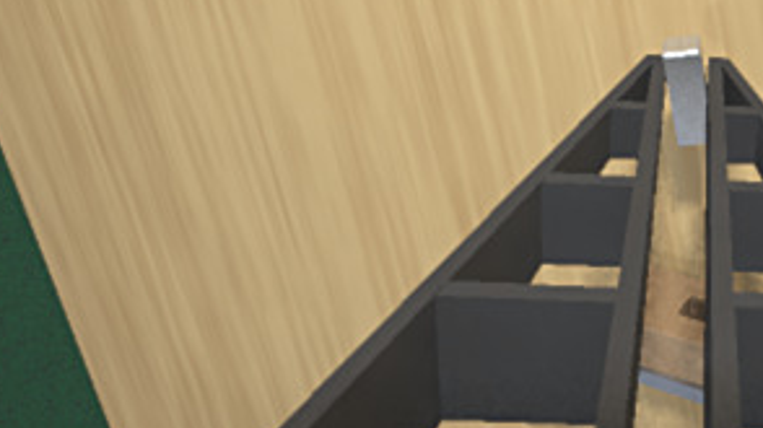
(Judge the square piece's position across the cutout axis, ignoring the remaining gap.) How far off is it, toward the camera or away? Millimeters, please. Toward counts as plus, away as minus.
+12.1 mm
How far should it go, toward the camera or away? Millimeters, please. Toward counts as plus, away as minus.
-12.1 mm
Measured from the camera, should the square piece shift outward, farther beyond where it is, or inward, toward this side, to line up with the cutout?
Outward
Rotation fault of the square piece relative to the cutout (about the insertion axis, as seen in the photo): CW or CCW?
CCW
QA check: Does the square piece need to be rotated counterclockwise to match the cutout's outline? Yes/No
No
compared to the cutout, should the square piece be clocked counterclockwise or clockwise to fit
clockwise
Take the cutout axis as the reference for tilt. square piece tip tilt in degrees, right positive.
8
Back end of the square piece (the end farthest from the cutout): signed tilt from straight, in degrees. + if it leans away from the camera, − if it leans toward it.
-7°
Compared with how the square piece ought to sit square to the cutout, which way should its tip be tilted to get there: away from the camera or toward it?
Toward it
